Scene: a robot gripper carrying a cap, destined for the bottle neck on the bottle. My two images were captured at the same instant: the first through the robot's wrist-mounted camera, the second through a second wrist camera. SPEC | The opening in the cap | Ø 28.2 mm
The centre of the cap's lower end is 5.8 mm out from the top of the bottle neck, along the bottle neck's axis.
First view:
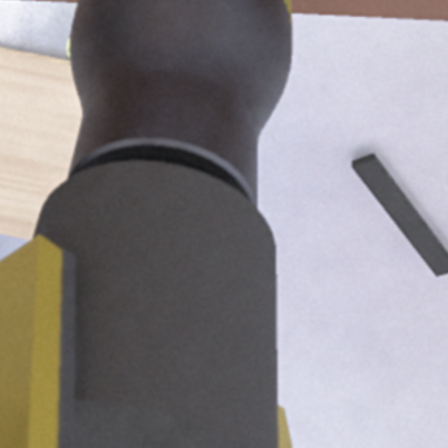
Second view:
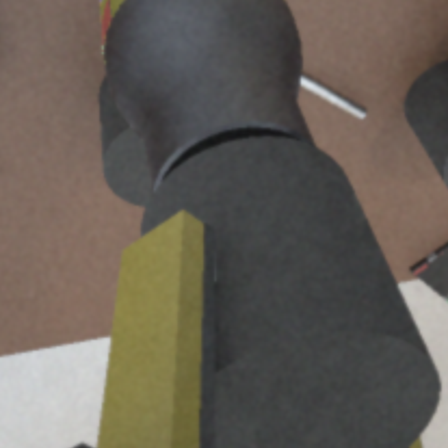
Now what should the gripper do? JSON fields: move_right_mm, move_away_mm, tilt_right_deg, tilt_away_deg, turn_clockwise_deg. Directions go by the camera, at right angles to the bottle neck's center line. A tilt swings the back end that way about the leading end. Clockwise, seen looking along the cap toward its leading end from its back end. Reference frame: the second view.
{"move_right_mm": 0.0, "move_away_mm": 0.0, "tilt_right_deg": 0, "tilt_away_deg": 0, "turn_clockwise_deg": 0}
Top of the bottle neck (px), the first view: (158, 211)
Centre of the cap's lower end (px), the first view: (154, 244)
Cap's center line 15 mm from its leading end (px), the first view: (140, 342)
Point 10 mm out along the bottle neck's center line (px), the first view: (151, 269)
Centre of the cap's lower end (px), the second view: (248, 220)
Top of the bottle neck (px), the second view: (240, 193)
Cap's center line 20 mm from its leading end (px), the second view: (281, 334)
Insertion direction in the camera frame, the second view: [-0.17, -0.52, 0.84]
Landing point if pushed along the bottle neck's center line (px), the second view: (241, 193)
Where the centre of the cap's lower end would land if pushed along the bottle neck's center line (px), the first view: (158, 211)
